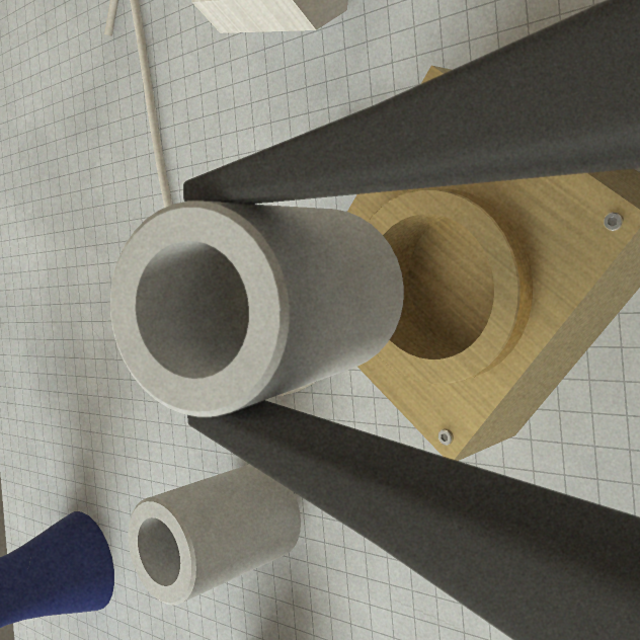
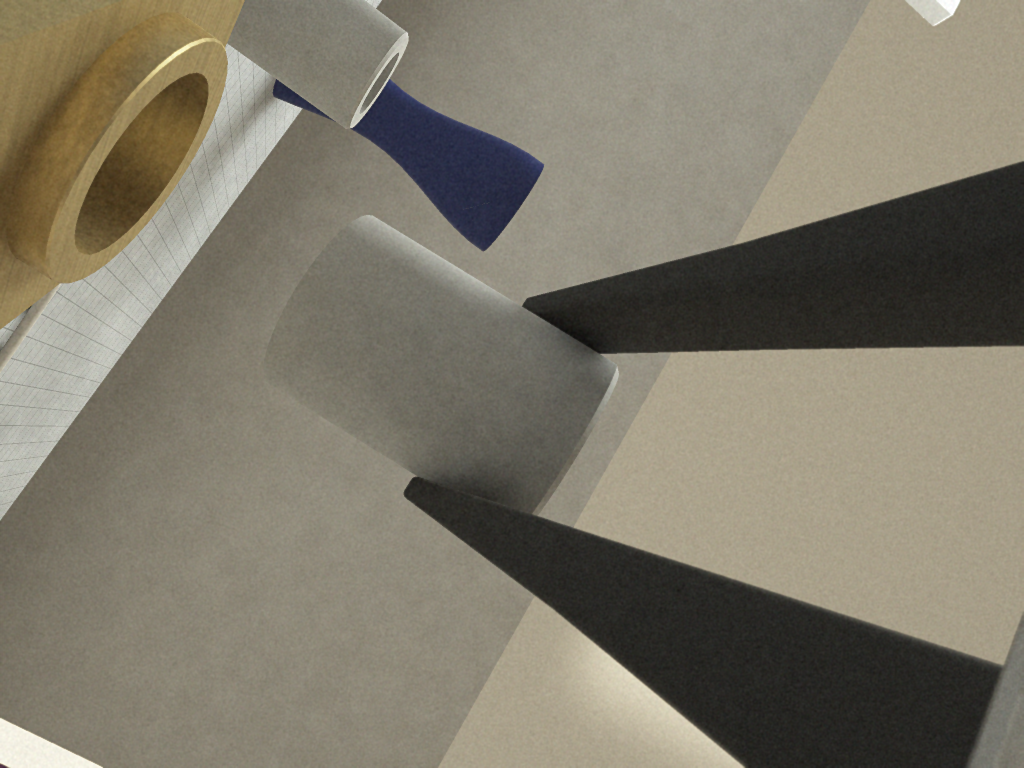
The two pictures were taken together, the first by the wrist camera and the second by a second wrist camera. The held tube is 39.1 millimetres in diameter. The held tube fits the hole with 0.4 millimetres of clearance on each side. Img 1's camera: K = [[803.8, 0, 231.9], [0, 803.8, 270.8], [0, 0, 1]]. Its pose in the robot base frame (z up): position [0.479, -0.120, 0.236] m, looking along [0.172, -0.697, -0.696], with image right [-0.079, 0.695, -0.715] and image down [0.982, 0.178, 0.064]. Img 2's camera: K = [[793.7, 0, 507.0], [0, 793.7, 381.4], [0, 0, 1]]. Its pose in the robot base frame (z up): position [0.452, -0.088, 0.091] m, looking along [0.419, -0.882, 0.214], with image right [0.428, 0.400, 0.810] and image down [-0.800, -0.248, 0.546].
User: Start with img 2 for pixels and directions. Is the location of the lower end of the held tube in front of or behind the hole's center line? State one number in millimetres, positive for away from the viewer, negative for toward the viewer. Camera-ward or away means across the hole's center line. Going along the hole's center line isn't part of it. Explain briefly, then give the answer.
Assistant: Img 2: leading end at [323, 301], hole at [145, 165]
Img 1: leading end at [325, 290], hole at [426, 286]
Let g be the gap along the axis, d the offset away from img 2's camera, and s the offset downward in img 2
s ≈ 2.8 mm
In img 2 it looks 39.2 mm out along the axis: 0.96 g + 0.27 d = 39.2
In img 1 it looks 23.4 mm out along the axis: 0.54 g + 0.84 d + 0.08 s = 23.4
Solving: g = 40.4 mm, d = 1.6 mm
Answer: 1.6

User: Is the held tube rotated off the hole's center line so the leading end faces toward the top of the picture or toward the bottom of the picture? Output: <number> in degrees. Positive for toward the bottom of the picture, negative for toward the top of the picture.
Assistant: 2

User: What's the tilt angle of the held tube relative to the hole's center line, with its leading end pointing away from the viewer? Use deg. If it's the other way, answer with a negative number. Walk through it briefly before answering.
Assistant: If it were straight, the held tube would be seen about 88° from end-on
It's seen about 74° from end-on
Its tail end leans 88 - 74 = 14° toward the viewer, so its leading end points away from the viewer
Answer: 14

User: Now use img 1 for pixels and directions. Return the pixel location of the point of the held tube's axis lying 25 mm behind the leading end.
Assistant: [275, 297]

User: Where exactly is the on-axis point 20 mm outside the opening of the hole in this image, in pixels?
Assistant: [383, 293]

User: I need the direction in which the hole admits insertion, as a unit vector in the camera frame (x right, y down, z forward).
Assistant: [0.71, -0.06, 0.70]

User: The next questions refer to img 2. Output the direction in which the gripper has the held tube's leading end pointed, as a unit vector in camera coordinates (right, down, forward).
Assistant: [-0.85, -0.52, 0.03]

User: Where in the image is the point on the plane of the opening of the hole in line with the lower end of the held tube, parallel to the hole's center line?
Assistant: [139, 179]

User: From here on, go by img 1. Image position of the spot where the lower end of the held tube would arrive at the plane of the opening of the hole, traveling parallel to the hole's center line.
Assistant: [418, 278]
